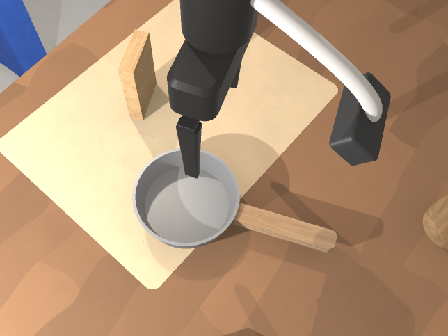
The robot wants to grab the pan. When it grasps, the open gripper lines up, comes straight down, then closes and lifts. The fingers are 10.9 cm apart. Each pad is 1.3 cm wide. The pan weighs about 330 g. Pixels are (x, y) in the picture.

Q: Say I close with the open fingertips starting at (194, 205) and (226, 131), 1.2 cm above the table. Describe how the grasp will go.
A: It swings in the fingers, since they grip too far from its center of mass.
